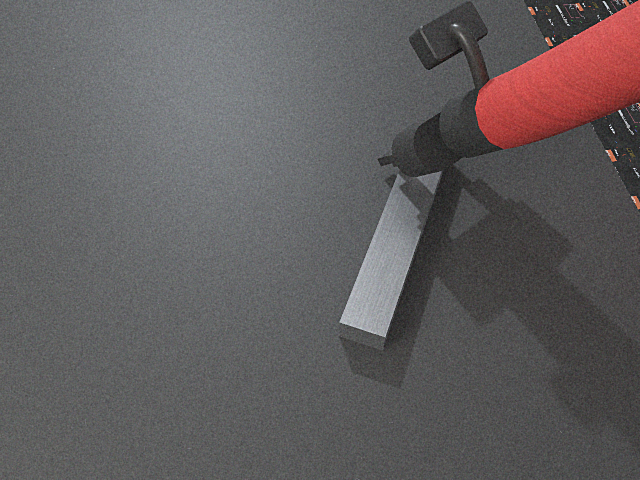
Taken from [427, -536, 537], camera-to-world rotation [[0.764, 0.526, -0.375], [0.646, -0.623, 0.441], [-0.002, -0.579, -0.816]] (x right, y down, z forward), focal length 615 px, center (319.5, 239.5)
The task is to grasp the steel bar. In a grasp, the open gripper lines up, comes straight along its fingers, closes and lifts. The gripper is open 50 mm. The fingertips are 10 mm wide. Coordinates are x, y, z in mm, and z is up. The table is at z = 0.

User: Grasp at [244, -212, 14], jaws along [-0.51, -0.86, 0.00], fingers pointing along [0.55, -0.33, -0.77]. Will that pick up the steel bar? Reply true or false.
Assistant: false
